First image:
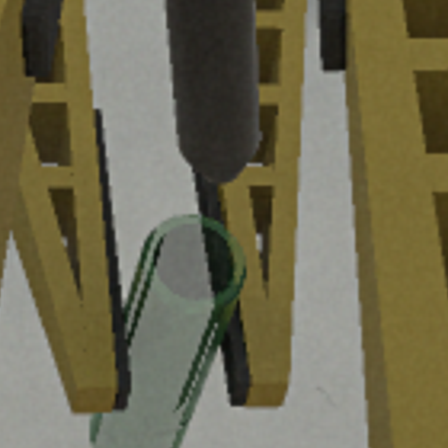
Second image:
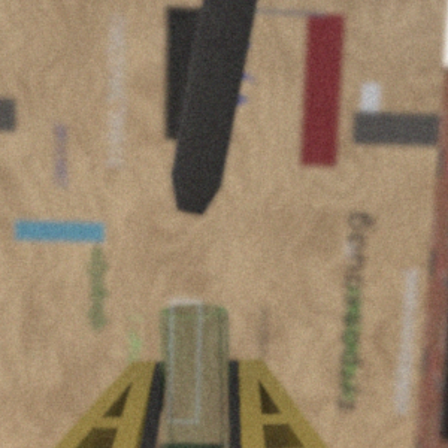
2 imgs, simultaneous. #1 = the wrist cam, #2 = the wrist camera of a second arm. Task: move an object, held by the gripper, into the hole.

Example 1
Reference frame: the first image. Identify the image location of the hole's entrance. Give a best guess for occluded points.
(194, 261)
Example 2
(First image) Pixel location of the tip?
(220, 165)
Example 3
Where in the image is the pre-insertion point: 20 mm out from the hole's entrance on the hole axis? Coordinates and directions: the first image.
(229, 160)
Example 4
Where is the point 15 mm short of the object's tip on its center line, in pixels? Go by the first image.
(214, 77)
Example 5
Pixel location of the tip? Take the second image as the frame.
(190, 211)
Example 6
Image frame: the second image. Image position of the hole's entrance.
(193, 309)
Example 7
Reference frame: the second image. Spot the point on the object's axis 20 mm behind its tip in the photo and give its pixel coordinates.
(214, 83)
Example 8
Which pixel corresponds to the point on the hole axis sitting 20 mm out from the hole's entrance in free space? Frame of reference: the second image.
(189, 186)
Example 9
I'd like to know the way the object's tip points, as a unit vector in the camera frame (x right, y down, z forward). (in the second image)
[-0.20, 0.95, 0.23]
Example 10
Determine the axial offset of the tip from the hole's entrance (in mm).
16.2
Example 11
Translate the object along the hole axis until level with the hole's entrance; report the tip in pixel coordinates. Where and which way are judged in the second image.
(193, 312)
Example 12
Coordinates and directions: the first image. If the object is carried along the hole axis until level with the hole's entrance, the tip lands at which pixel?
(192, 246)
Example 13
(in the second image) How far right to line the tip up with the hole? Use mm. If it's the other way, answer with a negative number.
0.0
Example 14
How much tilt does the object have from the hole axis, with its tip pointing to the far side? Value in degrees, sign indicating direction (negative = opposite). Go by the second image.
3
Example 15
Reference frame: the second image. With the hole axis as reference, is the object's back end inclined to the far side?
no
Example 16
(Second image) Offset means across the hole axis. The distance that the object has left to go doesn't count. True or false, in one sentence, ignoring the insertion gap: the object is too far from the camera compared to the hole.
False, it is not too far from the camera.
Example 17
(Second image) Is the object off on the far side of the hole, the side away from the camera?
No
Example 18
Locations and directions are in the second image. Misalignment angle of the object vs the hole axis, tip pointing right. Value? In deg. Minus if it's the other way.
-12
